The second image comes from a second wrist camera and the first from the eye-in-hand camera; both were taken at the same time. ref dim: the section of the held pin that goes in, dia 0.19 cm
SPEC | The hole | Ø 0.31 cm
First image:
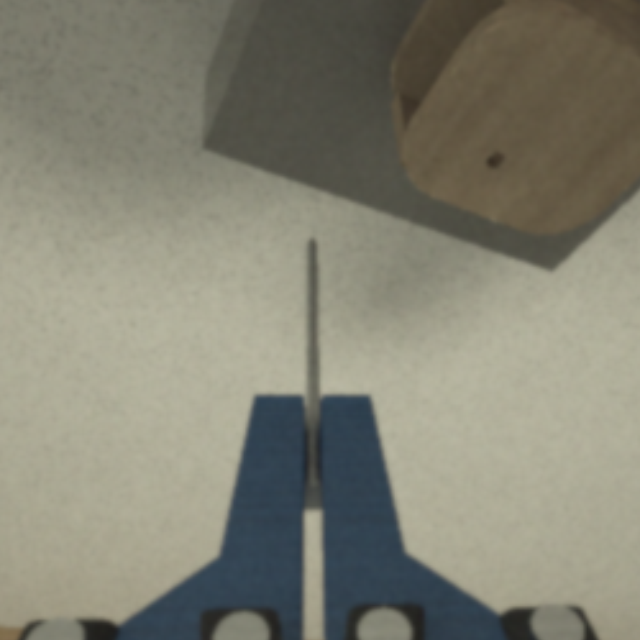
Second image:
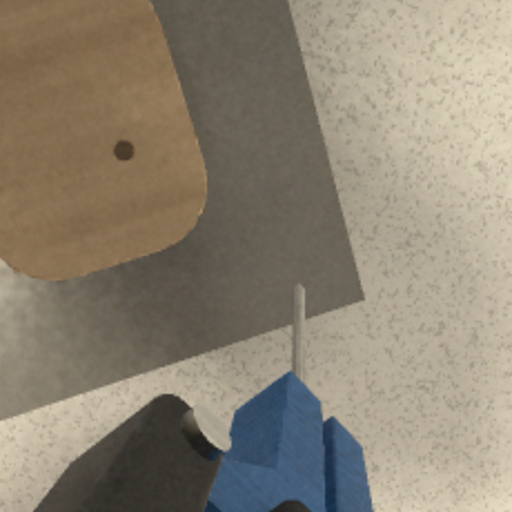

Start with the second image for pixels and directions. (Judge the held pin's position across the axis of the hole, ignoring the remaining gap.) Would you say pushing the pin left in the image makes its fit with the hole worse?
No

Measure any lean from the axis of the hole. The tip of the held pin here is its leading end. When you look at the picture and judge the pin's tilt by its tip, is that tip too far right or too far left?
The tip is too far right.

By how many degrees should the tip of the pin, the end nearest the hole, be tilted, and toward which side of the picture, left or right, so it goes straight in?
11° to the left

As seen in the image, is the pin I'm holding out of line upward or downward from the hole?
downward

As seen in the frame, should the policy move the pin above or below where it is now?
Above

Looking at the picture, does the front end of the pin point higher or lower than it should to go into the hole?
higher

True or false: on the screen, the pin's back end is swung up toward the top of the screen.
False
